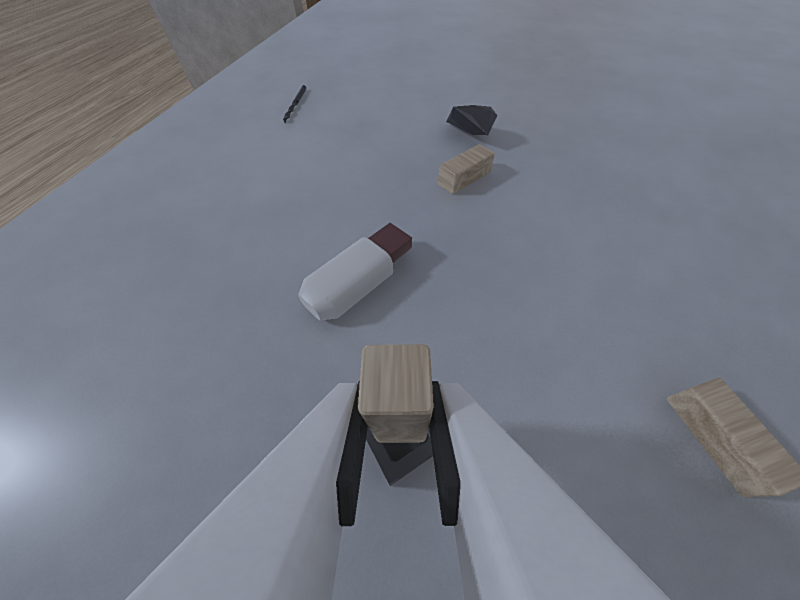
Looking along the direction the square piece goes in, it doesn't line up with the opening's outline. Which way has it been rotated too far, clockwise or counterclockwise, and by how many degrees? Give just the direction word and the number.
clockwise 31.3
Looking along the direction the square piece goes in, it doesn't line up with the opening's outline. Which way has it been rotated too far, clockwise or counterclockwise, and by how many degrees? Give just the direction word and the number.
clockwise 31.3
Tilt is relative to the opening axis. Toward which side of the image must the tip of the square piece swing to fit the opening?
Left
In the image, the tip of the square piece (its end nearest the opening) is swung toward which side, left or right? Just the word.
right
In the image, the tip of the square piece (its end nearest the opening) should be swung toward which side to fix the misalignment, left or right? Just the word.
left
